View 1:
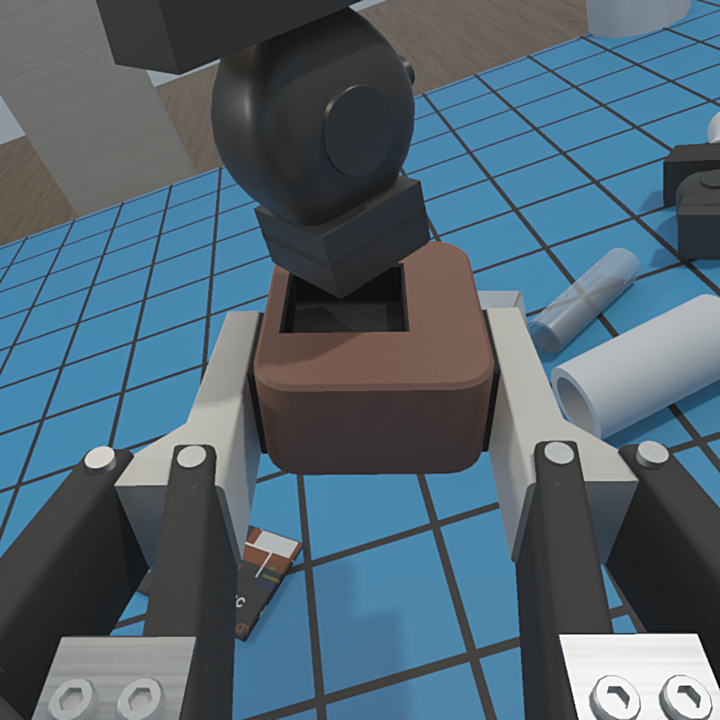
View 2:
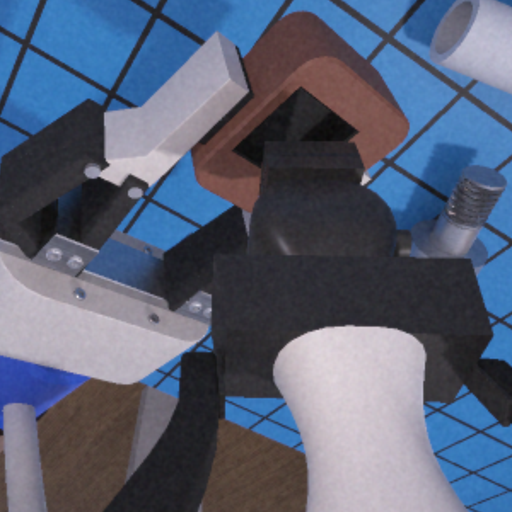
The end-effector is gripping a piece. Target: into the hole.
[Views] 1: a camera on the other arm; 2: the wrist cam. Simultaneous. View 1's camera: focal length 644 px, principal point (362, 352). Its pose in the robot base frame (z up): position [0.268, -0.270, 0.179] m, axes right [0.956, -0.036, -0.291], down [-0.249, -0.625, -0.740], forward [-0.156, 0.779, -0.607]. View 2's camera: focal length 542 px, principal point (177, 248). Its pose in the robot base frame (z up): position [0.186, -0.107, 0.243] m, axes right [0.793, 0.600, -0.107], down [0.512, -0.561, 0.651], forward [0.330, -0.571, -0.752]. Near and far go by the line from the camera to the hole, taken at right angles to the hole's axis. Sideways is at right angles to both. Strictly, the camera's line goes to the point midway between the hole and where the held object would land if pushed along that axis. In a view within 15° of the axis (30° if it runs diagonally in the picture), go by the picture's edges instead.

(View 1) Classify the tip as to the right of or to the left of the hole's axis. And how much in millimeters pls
right, 1.3 mm
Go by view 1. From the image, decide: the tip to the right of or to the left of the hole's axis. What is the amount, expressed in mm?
right, 1.3 mm
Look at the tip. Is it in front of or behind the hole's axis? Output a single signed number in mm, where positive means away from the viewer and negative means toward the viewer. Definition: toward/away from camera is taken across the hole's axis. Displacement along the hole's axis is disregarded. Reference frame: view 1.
-2.4
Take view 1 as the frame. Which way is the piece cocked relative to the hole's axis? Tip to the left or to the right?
right
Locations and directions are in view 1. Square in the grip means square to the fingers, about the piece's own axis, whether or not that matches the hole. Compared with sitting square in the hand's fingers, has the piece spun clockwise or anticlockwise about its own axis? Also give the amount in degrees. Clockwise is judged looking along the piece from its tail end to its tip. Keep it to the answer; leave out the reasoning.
0.0°
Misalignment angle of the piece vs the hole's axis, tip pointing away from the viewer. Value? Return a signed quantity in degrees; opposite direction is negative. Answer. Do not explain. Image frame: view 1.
-1.5
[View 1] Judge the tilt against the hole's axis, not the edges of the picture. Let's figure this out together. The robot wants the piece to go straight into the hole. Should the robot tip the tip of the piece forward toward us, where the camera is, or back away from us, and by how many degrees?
Back away from us, 1.5 degrees.
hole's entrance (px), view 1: (345, 295)
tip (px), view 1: (350, 255)
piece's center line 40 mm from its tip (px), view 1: (292, 38)
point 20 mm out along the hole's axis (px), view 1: (341, 208)
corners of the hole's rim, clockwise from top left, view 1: (293, 265), (401, 264), (406, 329), (282, 331)
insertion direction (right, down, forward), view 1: [0.02, 0.77, 0.63]
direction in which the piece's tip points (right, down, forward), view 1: [0.22, 0.77, 0.60]
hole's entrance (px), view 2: (295, 141)
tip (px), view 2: (302, 175)
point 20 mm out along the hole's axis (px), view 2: (314, 191)
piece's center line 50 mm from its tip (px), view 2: (335, 319)
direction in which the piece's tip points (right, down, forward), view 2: [0.04, -0.68, 0.73]
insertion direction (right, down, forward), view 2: [-0.11, -0.77, 0.63]
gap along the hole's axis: 11.1 mm
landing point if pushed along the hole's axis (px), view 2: (292, 148)
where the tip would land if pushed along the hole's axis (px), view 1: (352, 301)
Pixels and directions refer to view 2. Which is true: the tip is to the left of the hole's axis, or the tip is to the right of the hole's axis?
left
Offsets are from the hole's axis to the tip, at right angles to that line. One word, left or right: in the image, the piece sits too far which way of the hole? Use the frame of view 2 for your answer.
left
